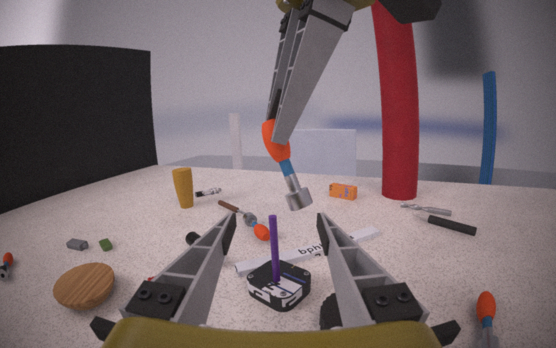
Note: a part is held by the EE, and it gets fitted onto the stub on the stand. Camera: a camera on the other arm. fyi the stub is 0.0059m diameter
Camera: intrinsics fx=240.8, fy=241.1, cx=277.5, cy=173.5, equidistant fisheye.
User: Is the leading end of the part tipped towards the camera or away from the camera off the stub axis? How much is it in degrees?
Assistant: 11 deg towards
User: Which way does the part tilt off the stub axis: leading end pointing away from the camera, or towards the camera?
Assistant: towards
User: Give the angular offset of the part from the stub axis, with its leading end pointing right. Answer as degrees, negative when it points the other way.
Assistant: 19
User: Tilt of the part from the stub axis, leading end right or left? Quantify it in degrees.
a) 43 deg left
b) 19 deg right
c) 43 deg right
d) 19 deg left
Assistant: b
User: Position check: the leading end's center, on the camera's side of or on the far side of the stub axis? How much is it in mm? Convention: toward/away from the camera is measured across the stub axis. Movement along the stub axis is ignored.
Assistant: 3.3 mm to the far side
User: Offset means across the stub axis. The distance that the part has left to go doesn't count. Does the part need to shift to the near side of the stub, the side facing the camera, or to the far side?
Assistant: near
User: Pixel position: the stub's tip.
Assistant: (272, 216)
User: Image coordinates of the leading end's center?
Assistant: (301, 206)
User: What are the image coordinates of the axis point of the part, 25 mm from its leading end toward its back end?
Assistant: (289, 173)
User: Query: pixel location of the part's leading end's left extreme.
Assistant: (290, 210)
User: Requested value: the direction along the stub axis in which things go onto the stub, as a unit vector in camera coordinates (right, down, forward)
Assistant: [0.05, 0.97, 0.24]
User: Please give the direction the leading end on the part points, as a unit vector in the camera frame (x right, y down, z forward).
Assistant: [0.37, 0.93, 0.04]
